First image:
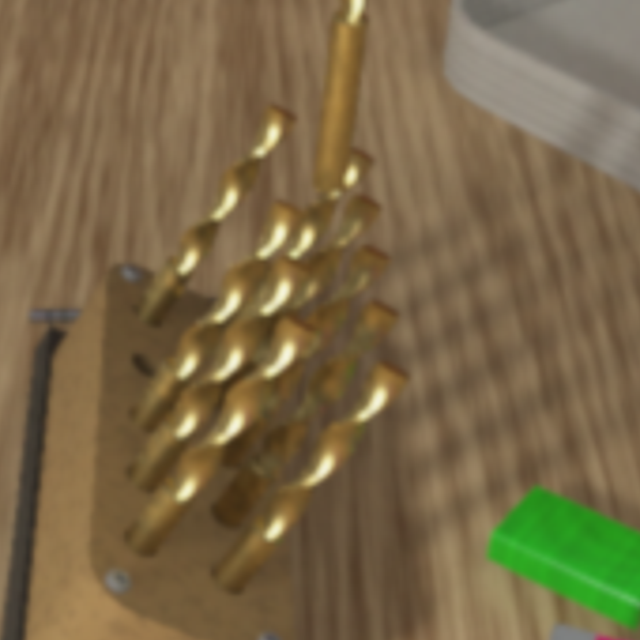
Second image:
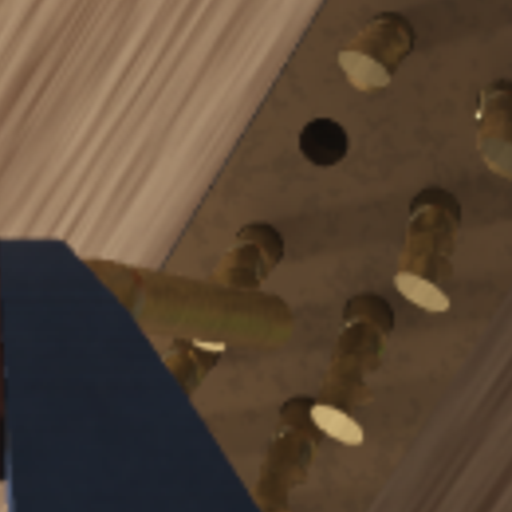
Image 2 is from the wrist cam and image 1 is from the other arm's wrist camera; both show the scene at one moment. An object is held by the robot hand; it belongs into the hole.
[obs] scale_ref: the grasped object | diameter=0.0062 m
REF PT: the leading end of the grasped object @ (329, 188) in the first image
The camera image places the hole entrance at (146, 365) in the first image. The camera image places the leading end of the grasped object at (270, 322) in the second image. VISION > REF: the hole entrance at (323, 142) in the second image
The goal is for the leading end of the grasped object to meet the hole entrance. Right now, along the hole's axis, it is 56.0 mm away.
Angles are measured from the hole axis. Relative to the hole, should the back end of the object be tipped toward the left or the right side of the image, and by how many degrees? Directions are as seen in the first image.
Toward the right side, 26 degrees
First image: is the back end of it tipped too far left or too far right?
left
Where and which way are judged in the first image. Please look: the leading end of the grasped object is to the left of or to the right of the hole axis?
Right
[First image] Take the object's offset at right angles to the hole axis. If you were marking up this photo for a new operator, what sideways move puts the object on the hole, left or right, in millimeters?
Left, 9.1 mm
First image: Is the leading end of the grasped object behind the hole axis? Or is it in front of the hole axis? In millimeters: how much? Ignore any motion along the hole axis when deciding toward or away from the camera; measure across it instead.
In front, 8.6 mm
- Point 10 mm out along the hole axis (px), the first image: (171, 328)
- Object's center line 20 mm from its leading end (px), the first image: (342, 79)
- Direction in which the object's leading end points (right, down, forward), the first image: [-0.07, 0.78, 0.62]
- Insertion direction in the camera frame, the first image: [-0.51, 0.66, 0.56]
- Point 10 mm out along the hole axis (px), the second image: (317, 151)
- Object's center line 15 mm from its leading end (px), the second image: (200, 310)
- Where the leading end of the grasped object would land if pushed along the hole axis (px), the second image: (318, 231)
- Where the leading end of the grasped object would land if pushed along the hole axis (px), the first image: (171, 411)
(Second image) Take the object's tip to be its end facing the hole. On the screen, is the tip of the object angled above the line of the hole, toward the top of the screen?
No
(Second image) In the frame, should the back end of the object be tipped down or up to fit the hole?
down
